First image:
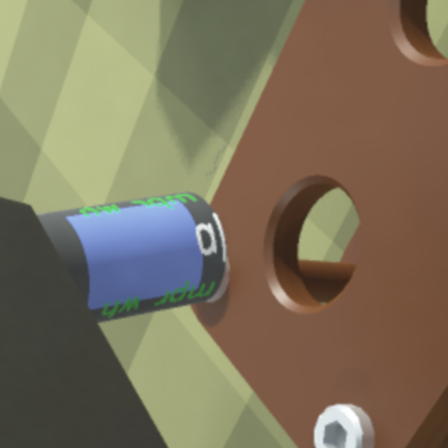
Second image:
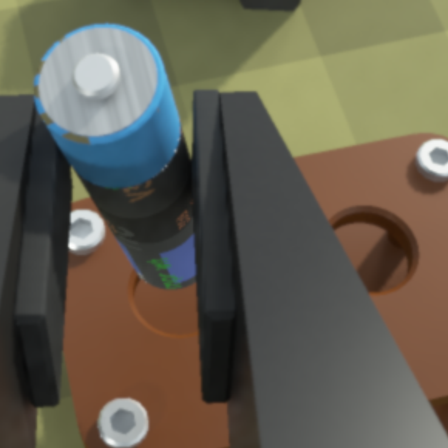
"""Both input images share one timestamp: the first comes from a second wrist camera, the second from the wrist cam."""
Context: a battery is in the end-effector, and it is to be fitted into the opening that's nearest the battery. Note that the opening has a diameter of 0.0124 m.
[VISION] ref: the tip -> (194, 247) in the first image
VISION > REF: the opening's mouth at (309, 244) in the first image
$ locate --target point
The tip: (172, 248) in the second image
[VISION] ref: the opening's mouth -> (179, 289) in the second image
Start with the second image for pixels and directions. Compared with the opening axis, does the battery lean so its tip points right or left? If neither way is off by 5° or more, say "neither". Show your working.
Tip at (172, 248)
30 mm back along its center line: (129, 150)
If it were straight, that would be at (176, 106)
The difference has a component of 45.8 px left
At about 10.82 px/mm, that's 45.8 / 10.82 = 4.2 mm
Its rear end leans asin(4.2 / 30) = 8° that way, so its tip points right
Answer: Right
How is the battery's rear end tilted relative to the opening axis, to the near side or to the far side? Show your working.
Tip at (172, 248)
30 mm back along its center line: (129, 150)
If it were straight, that would be at (176, 106)
The difference has a component of 41.8 px to the near side
At about 9.1 px/mm, that's 41.8 / 9.1 = 4.6 mm
Its rear end leans asin(4.6 / 30) = 9° that way, so its tip points to the far side
Answer: Near side
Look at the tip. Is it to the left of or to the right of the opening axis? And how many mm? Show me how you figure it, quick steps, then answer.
Tip at (172, 248), opening at (179, 289)
Gap along the axis ≈ 13.6 mm
Pushed straight in, it lands at (171, 293)
Its miss has a component of 7.4 px left
Scale that way ≈ 7.54 px/mm
Offset = 7.4 / 7.54 = 1.0 mm
Answer: 1.0 mm left
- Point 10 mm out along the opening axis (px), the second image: (180, 256)
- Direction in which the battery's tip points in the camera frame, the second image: [0.12, 0.33, 0.94]
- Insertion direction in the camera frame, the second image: [-0.02, 0.47, 0.88]
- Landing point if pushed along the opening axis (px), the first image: (306, 256)
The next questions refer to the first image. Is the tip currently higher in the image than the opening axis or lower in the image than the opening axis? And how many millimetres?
1.2 mm lower
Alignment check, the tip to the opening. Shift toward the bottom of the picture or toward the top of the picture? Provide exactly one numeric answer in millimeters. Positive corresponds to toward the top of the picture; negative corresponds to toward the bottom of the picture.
+1.2
